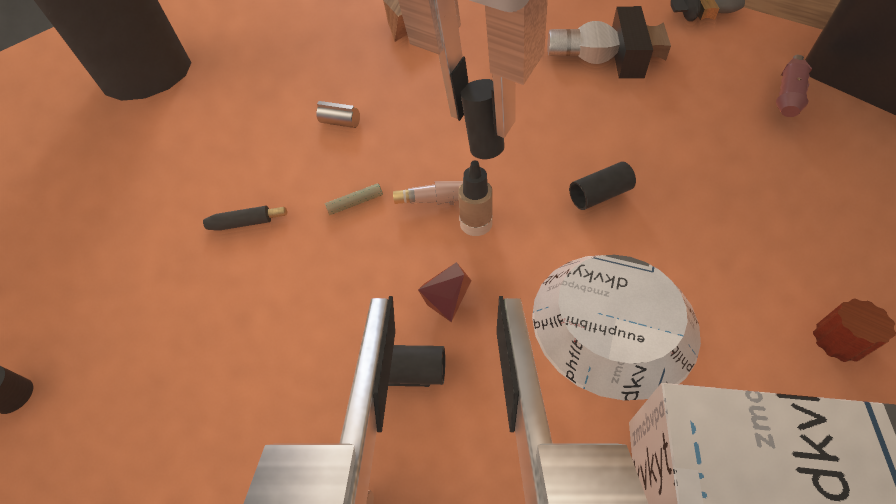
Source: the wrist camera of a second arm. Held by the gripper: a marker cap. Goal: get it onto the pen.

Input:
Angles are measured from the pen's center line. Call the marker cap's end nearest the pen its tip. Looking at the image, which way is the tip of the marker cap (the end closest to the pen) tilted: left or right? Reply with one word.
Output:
right
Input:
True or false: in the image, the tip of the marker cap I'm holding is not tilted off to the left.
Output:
True
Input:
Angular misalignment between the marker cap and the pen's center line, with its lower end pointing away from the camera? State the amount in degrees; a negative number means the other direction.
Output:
-3
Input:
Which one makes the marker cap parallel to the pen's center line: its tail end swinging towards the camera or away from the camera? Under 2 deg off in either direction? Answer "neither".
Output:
Towards
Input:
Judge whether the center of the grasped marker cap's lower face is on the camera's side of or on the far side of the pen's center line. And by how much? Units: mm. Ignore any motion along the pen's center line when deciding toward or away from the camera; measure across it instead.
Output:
6.4 mm to the far side
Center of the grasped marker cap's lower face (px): [487, 148]
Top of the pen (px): [474, 163]
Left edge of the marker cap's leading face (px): [470, 150]
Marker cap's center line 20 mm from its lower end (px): [482, 114]
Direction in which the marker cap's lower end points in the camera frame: [0.17, 0.62, 0.77]
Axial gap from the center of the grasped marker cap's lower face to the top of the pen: 3.7 mm
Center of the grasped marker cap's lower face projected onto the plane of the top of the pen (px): [487, 153]
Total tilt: 7 deg
